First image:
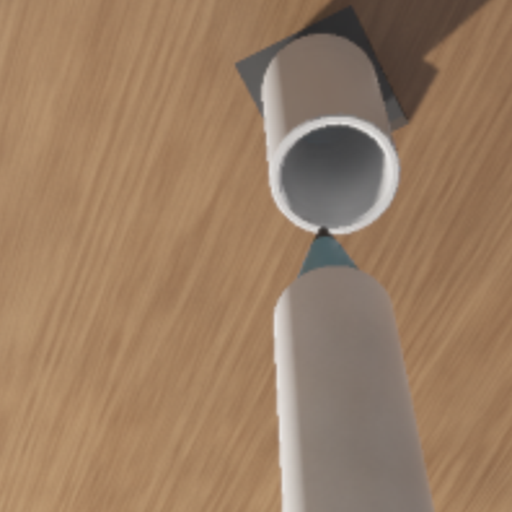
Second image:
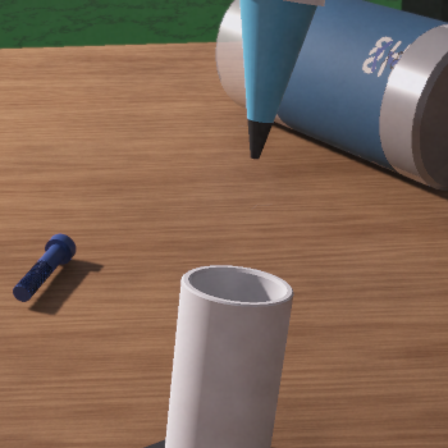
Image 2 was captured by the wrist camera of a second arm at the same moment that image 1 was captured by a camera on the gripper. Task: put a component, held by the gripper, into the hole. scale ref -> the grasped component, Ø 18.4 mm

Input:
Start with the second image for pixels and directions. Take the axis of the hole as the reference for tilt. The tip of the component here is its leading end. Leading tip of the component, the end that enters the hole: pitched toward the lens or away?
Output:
Toward the lens
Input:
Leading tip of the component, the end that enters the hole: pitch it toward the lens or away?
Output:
Away
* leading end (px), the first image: (322, 231)
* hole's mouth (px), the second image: (238, 284)
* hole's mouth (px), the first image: (335, 176)
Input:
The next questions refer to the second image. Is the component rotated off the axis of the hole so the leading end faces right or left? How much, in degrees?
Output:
left, 1.4°
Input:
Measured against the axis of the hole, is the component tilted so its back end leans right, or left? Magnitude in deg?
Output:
right, 1.4°
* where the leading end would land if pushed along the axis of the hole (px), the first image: (313, 167)
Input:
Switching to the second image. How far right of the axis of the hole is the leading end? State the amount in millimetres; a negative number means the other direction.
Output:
0
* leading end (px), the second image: (254, 158)
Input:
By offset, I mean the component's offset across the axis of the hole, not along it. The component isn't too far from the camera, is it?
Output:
Yes, it is.
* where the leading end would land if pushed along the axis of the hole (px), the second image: (240, 277)
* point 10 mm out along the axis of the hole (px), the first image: (339, 199)
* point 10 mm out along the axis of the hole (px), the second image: (243, 240)
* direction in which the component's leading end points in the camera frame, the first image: [0.01, -0.53, 0.85]
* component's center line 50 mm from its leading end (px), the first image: (341, 380)
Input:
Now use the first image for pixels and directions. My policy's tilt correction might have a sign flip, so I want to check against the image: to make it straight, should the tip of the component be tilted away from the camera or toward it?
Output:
The tip should be tilted toward the camera.
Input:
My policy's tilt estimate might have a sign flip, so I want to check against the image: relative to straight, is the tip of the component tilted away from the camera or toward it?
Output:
The tip is tilted away from the camera.
